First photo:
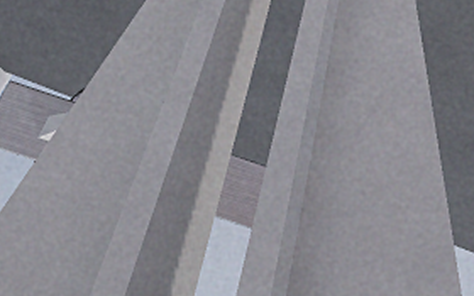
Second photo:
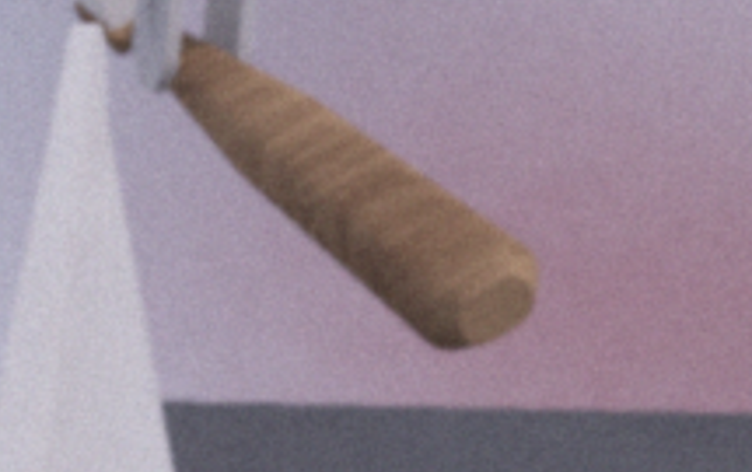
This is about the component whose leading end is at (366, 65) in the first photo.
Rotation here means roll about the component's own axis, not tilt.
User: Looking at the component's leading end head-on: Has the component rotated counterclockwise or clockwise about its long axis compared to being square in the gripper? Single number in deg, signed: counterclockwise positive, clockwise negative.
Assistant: 30
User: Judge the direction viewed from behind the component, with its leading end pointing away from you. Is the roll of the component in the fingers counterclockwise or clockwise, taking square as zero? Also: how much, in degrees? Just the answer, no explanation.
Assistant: Clockwise, 30°
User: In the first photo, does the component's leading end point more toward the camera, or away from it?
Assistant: Away
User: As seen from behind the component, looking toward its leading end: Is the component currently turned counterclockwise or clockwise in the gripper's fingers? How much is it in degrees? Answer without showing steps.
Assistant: Clockwise, 30°
